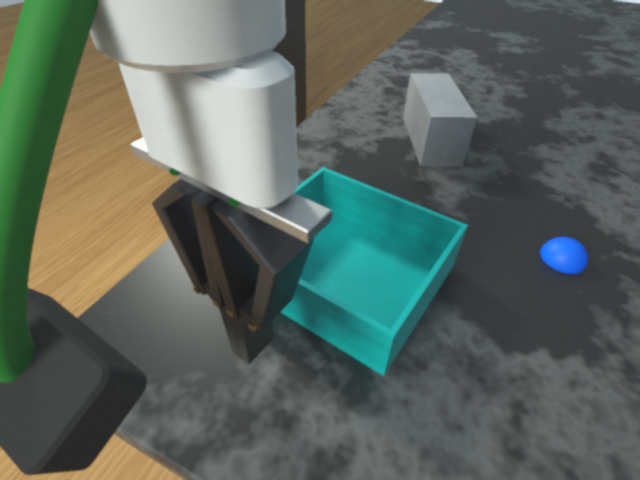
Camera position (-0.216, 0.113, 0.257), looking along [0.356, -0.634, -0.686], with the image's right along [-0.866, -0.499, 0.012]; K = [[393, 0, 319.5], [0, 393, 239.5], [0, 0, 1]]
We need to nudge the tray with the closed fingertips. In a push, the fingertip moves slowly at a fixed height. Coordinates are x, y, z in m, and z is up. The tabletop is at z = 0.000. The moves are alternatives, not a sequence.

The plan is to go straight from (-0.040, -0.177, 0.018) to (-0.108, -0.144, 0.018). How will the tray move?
It slides, and turns clockwise by about 20° (seen from above).

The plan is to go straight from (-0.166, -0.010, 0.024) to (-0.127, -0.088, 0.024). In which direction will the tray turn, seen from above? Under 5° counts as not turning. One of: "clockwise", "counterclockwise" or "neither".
neither

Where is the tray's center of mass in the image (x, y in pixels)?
(347, 261)

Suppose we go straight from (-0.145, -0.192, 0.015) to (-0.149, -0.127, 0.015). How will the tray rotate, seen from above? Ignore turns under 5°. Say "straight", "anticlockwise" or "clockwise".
clockwise

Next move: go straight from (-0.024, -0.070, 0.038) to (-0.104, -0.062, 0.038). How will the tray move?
It slides, and turns counterclockwise by about 15° (seen from above).

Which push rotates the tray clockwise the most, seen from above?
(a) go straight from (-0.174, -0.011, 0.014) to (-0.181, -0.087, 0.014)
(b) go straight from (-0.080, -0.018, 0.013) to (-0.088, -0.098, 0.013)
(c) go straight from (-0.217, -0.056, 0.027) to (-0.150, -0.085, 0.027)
(b)

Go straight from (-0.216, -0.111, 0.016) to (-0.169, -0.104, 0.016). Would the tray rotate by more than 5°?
No.

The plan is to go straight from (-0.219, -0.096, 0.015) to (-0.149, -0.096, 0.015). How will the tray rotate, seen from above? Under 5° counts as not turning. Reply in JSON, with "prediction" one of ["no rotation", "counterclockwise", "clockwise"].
{"prediction": "no rotation"}

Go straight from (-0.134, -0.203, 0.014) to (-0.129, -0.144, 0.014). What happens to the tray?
It slides along with almost no turn.

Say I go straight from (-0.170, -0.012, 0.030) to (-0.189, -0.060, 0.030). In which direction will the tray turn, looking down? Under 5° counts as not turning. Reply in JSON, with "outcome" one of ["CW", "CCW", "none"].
{"outcome": "CCW"}
